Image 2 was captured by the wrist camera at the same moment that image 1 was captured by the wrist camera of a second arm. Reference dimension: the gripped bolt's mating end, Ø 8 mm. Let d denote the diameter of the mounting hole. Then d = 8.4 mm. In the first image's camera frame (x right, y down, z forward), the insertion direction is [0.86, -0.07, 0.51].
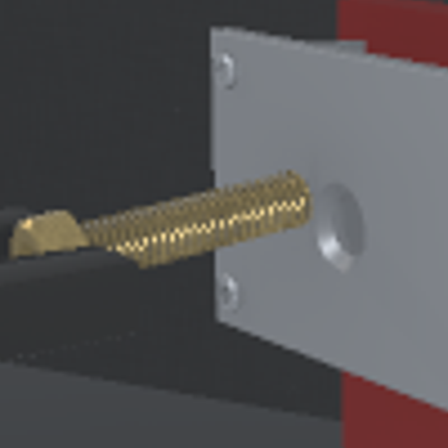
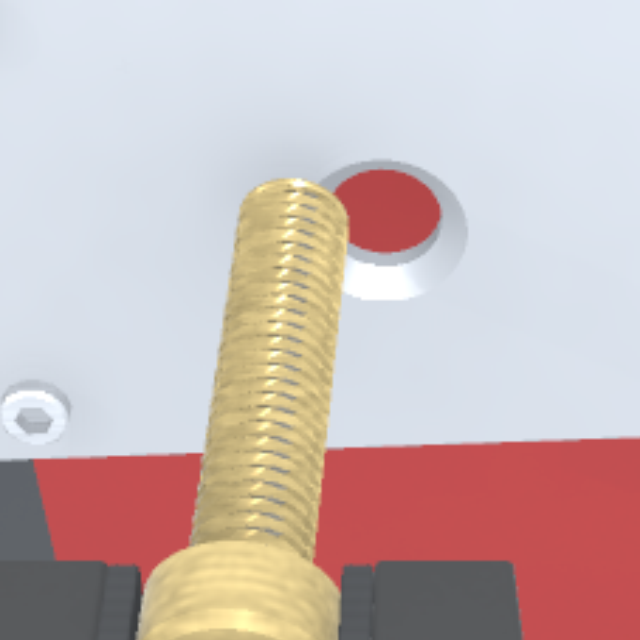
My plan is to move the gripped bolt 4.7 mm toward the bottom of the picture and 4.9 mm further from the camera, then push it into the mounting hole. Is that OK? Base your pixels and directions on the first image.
Not yet. That move goes the wrong way. Tilt the gripped bolt's back end 5.3° toward the top of the picture and 4.0° nearer to the camera, pivoting on its tip. Shift the gripped bolt 4.7 mm toward the bottom of the picture and 4.9 mm nearer to the camera. Then slide it straight in.
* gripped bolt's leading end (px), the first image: (298, 197)
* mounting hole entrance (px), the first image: (339, 226)
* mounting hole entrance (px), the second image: (383, 232)
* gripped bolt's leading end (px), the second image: (294, 218)
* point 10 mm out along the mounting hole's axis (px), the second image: (379, 317)
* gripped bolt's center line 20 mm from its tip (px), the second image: (267, 425)
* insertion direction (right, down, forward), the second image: [0.00, -0.71, 0.70]
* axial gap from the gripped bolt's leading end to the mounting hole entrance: 2.7 mm
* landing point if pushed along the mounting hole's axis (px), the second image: (296, 196)
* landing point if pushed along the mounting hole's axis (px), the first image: (314, 195)
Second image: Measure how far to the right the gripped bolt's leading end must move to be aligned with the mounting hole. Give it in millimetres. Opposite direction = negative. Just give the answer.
+6.3
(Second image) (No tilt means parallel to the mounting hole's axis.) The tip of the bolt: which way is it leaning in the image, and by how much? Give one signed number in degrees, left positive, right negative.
-1.7°
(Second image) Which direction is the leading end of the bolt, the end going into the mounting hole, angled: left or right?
right
